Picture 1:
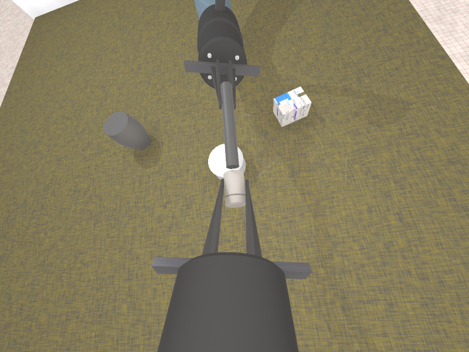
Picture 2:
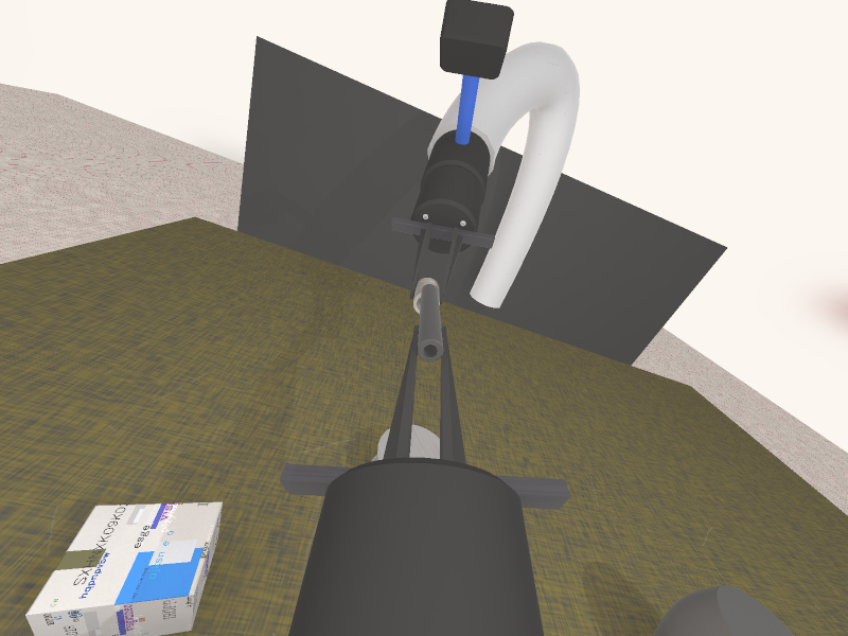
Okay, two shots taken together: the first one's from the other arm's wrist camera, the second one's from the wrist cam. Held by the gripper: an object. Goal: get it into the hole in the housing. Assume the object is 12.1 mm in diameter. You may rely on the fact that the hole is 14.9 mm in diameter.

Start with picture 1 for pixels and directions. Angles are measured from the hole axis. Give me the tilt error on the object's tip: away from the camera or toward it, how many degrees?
Away from the camera, 6.2°

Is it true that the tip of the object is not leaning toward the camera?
Yes

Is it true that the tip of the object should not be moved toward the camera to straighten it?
No

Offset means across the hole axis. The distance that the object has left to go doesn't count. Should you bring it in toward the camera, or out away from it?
Out away from it

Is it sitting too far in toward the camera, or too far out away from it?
Too far in toward the camera

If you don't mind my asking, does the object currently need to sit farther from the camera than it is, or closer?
farther
